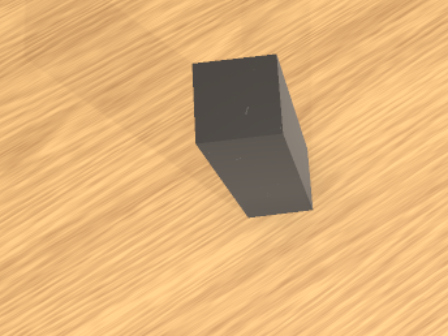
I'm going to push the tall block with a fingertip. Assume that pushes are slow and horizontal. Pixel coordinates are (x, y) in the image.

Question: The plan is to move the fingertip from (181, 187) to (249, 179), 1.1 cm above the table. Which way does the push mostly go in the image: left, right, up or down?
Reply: right

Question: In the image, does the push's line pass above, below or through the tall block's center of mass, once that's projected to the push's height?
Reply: Through it

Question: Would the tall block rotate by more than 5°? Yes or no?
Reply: No
